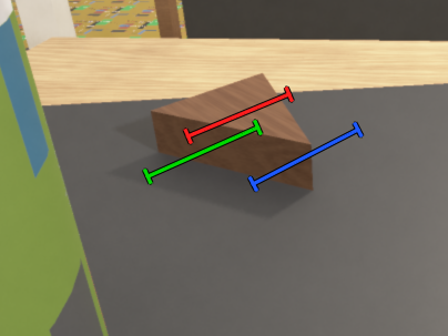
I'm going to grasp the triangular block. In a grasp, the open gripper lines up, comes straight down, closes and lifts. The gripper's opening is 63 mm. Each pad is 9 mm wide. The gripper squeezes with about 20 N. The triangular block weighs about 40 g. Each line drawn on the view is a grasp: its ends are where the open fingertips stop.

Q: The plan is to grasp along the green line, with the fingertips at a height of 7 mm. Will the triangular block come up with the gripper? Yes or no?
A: No
